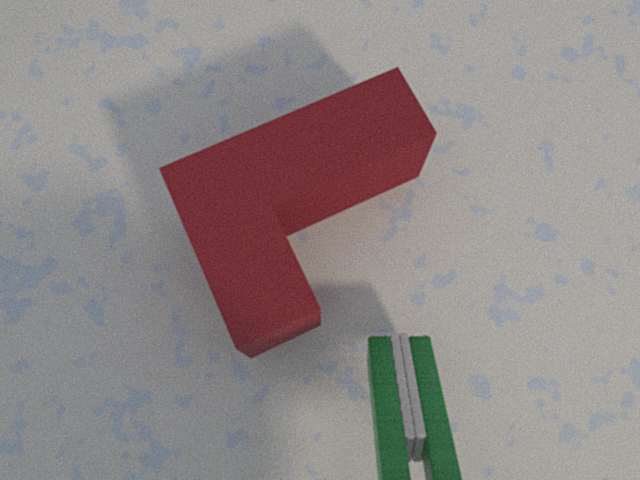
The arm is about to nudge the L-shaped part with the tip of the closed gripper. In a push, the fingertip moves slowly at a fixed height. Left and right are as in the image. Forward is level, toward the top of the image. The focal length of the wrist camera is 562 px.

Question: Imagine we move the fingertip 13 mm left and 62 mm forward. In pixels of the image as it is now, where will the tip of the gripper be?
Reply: [348, 141]

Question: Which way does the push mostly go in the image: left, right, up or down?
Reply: up

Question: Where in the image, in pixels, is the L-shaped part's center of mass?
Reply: [289, 204]

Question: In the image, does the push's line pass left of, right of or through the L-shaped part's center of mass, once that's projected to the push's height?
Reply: Right of it

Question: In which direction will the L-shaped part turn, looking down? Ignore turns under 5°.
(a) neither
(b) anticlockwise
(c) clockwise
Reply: b
